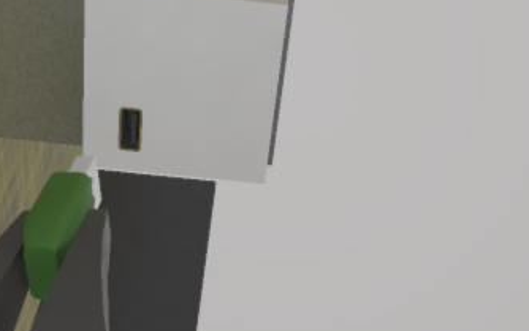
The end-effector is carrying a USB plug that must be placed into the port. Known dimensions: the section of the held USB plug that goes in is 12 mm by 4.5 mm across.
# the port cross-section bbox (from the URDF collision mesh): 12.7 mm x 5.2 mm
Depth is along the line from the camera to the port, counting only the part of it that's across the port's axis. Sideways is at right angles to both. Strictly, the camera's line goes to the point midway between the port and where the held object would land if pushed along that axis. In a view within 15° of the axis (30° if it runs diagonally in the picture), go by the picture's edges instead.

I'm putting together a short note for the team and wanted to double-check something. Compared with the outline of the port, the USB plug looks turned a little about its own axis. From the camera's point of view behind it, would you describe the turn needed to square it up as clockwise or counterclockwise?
Clockwise
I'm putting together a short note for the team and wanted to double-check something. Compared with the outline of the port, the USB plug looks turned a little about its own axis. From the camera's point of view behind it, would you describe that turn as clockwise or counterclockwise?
Counterclockwise
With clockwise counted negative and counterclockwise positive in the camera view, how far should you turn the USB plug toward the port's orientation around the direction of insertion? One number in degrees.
-7°
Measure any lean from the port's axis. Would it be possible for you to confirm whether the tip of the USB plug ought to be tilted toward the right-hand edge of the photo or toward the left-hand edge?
It ought to be tilted toward the left-hand edge.
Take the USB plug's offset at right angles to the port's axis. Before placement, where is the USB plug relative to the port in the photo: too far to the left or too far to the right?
It's too far to the left.
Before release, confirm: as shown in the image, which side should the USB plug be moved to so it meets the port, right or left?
Right
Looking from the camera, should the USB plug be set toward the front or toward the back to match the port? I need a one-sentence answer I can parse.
It should be set toward the back.
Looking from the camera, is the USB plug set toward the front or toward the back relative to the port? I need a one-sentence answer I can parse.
It is set toward the front.
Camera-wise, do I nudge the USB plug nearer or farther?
farther
